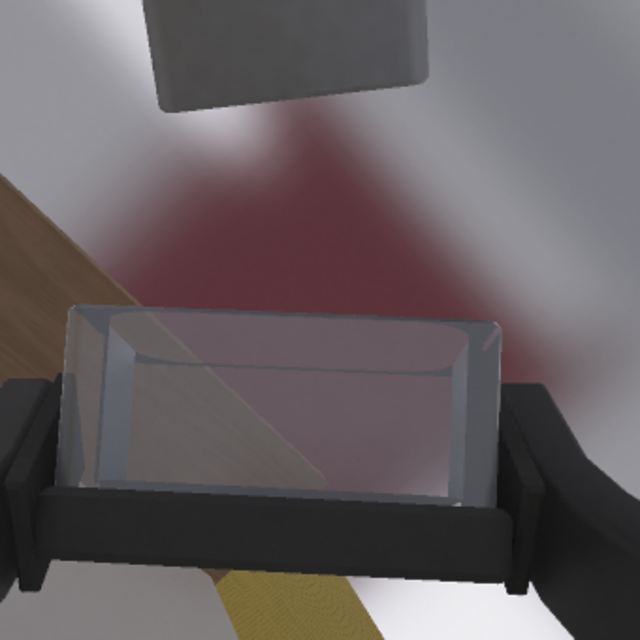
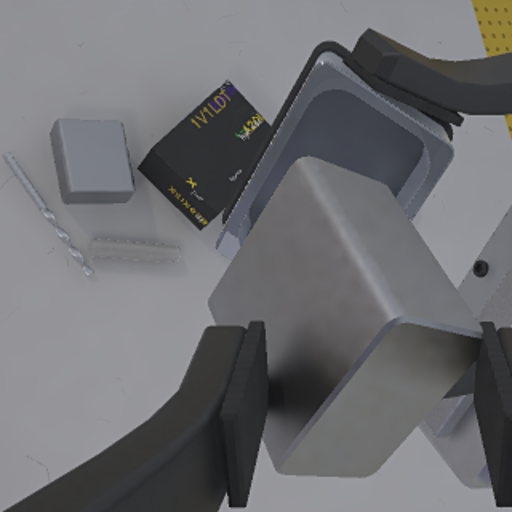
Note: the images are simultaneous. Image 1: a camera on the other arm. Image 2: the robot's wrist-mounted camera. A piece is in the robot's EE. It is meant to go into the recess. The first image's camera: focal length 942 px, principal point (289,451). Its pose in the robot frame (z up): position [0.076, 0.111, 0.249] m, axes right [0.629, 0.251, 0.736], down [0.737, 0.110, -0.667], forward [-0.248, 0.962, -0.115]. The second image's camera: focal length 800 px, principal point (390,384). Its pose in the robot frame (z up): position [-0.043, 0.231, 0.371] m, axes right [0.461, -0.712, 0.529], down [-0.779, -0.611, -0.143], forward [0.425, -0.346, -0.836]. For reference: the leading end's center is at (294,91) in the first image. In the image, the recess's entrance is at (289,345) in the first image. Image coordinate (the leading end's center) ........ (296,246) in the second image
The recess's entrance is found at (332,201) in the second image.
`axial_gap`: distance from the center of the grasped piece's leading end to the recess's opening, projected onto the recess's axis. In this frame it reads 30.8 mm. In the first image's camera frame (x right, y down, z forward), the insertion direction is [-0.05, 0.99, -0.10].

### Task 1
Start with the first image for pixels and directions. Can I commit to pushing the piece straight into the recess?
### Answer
Not yet. Swing the piece's back end 9.3° to the right and 31.8° further from the camera, pivoting on its leading end. Move the piece 4.4 mm nearer to the camera. Then slide it straight in.
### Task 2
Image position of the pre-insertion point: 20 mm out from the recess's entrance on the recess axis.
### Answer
(299,167)
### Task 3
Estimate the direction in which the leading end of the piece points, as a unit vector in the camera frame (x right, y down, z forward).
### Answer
[0.11, 0.89, 0.44]
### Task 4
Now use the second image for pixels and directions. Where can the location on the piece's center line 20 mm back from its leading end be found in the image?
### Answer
(345,339)
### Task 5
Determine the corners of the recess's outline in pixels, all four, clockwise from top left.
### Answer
(325,75), (442,153), (338,311), (227,246)
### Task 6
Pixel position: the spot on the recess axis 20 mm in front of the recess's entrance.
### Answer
(328,233)
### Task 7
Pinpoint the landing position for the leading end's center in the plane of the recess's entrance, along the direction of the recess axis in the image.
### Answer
(308,195)
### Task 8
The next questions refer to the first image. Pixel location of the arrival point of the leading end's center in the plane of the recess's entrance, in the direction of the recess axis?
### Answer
(279,352)
